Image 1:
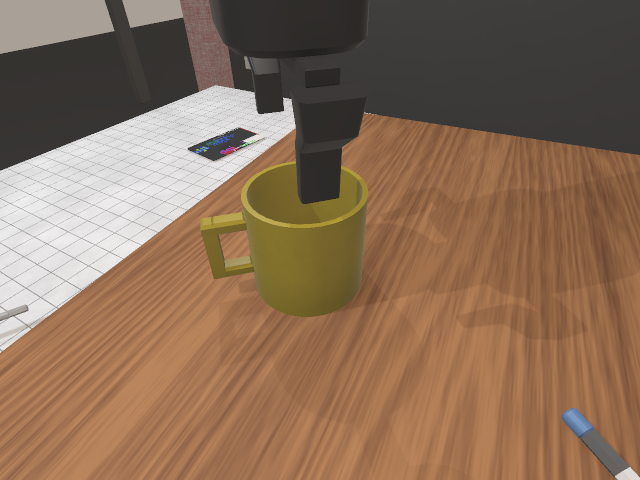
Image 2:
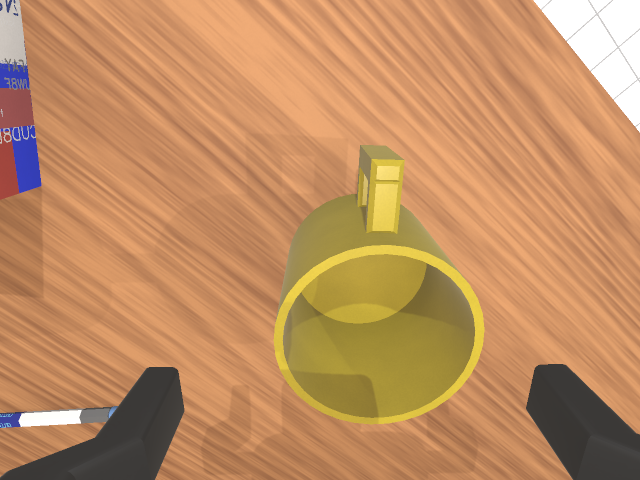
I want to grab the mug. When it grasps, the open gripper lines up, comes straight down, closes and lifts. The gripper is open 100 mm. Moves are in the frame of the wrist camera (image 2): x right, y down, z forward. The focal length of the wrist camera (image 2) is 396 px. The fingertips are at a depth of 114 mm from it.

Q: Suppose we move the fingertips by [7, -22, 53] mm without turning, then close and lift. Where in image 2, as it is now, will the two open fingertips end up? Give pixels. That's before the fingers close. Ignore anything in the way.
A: [243, 289] and [480, 288]

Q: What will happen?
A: It's held firmly, and lifts cleanly.
